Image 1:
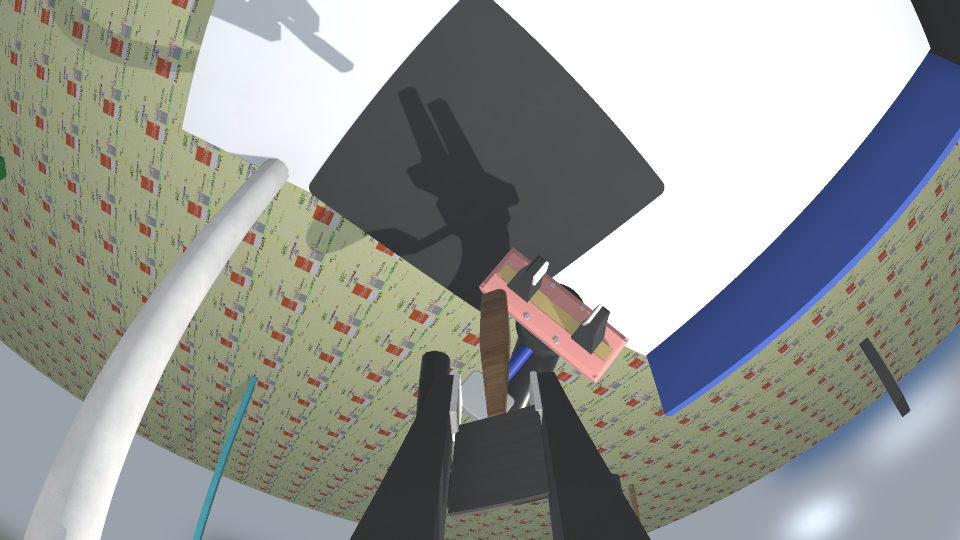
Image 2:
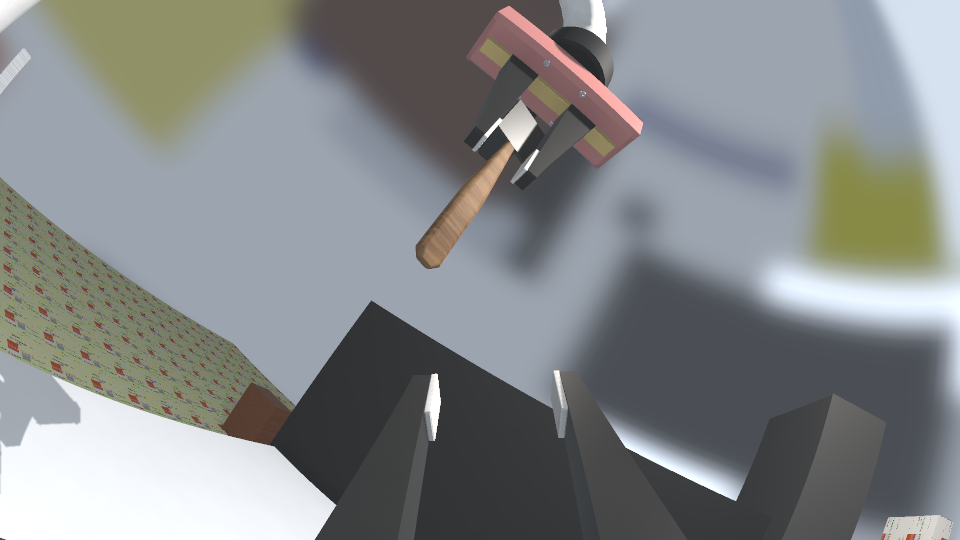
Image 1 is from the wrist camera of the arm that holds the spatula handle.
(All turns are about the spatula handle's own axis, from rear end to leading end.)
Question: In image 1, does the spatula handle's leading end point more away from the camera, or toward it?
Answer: away
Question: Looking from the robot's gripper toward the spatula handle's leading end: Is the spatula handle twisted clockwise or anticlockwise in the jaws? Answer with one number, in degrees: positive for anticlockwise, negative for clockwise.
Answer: 18
